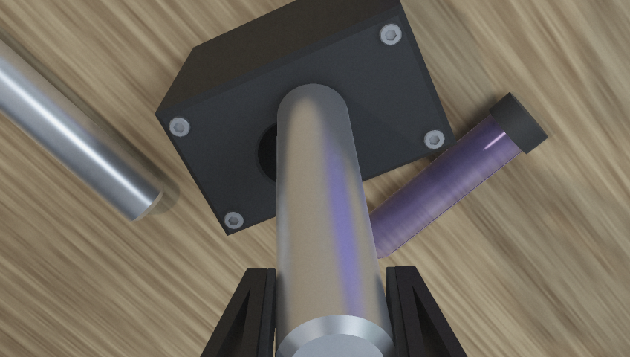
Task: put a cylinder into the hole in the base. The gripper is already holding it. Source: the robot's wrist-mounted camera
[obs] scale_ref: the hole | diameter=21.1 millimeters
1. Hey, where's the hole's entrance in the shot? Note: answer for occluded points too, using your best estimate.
(294, 155)
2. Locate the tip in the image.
(312, 114)
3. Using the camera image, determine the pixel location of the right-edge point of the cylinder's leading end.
(340, 115)
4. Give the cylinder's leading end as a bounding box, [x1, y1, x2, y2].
[284, 87, 340, 139]
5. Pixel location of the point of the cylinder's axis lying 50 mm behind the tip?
(321, 212)
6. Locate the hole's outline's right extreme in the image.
(331, 158)
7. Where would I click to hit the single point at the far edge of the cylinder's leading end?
(310, 139)
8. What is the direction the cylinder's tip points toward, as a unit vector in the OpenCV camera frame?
[-0.05, -0.50, 0.87]
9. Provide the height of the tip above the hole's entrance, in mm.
0.8 mm
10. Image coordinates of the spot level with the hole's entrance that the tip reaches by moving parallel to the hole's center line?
(312, 113)
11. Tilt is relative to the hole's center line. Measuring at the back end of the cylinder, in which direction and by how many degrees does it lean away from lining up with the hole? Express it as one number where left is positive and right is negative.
-3°
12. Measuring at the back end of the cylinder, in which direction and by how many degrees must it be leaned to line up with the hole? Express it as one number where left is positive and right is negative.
+3°
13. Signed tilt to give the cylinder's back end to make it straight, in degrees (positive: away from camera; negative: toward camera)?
-3°
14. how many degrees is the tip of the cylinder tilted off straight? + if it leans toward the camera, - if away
+3°
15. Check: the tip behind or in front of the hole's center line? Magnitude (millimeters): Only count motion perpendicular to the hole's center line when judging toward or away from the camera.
In front, 13.3 mm
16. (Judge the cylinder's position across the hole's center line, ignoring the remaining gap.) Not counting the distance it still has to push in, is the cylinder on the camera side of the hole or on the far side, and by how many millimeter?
On the camera side, 13.3 mm.
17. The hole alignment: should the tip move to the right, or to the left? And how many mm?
Left, 4.2 mm
